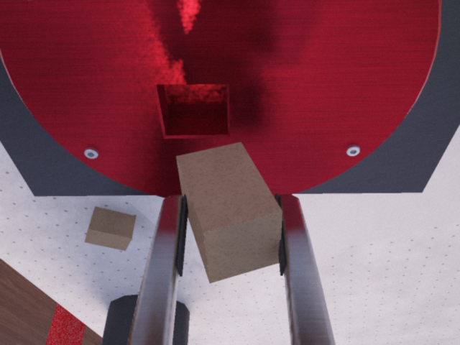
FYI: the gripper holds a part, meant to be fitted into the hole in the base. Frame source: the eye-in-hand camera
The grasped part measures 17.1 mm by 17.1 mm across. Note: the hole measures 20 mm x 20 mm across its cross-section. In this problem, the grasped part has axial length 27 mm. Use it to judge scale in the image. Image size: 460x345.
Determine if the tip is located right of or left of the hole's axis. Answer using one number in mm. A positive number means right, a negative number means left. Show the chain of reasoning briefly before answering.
Tip at (211, 174), hole at (194, 112)
Gap along the axis ≈ 23.0 mm
Pushed straight in, it lands at (213, 117)
Its miss has a component of 19.9 px right
Scale that way ≈ 3.31 px/mm
Offset = 19.9 / 3.31 = 6.0 mm
Final answer: +6.0
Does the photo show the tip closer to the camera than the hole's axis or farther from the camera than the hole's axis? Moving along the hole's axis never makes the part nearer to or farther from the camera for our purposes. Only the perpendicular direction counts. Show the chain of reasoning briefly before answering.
Tip at (211, 174), hole at (194, 112)
Gap along the axis ≈ 23.0 mm
Pushed straight in, it lands at (213, 117)
Its miss has a component of 2.7 px farther from the camera
Scale that way ≈ 2.48 px/mm
Offset = 2.7 / 2.48 = 1.1 mm
Final answer: Farther
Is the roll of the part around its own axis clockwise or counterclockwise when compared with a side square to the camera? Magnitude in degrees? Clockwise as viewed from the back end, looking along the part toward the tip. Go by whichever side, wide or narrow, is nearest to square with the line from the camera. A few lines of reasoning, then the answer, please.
Across its tip, its midline runs from (180, 182) to (241, 167)
Square to the camera, that would run from (182, 187) to (240, 161)
So it's rolled about 14° clockwise
Final answer: 14° clockwise
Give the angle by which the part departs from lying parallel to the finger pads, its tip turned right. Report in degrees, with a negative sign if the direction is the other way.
-18
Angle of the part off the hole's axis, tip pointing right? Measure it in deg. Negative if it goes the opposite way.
-17
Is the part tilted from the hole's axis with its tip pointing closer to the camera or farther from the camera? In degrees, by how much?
12° farther
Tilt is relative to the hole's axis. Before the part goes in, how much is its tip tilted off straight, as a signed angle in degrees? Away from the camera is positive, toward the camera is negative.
+12°
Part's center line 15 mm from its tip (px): (228, 212)
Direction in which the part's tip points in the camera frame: [-0.31, -0.58, 0.75]
